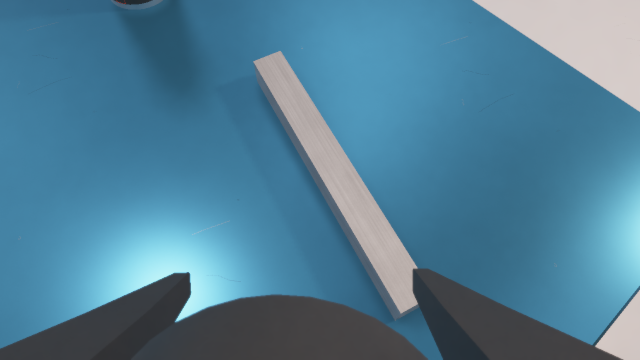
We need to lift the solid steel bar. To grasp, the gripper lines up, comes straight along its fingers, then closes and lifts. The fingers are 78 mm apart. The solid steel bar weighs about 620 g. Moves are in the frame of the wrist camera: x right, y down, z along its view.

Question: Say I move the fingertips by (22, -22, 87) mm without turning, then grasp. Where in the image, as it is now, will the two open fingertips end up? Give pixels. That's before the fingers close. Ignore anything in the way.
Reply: (276, 206) and (418, 204)

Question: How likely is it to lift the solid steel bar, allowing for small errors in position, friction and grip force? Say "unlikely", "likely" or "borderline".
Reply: unlikely

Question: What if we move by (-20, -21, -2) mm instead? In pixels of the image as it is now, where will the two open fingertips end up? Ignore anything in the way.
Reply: (133, 223) and (357, 220)

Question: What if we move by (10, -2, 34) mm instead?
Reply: (236, 260) and (418, 257)
